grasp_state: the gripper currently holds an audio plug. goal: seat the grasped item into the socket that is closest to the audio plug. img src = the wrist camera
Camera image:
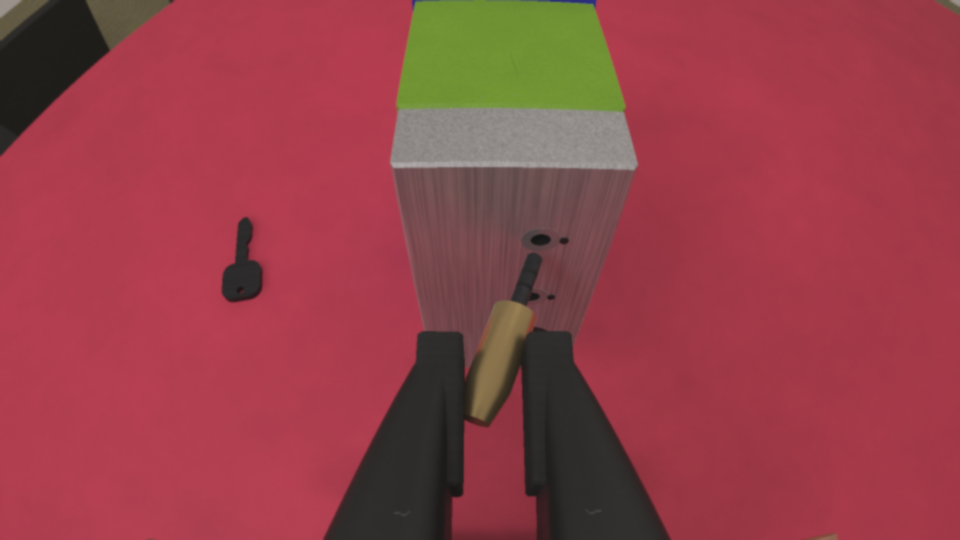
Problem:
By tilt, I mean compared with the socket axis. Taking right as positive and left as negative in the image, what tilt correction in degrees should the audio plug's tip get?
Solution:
-20°
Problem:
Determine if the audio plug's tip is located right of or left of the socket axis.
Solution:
left
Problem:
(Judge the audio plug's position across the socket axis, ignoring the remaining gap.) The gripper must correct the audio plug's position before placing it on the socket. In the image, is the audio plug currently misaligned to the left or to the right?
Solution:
To the left
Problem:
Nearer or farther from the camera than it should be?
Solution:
farther
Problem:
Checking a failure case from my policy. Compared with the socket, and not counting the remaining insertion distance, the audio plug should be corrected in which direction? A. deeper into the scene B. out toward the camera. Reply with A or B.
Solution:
B
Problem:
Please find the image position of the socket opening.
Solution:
(540, 239)
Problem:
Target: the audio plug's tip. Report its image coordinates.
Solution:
(535, 256)
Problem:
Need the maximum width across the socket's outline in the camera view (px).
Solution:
20
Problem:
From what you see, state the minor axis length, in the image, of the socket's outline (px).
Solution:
12
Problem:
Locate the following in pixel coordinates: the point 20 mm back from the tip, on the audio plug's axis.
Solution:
(505, 338)
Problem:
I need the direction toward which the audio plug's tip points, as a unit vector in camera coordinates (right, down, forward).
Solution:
[0.34, -0.81, 0.48]
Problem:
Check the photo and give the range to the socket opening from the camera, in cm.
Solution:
11.1 cm
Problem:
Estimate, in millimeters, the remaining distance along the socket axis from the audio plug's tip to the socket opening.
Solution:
2.5 mm
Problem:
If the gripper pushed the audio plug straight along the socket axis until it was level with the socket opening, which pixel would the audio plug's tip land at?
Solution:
(534, 246)
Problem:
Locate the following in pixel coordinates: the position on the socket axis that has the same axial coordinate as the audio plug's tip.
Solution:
(541, 249)
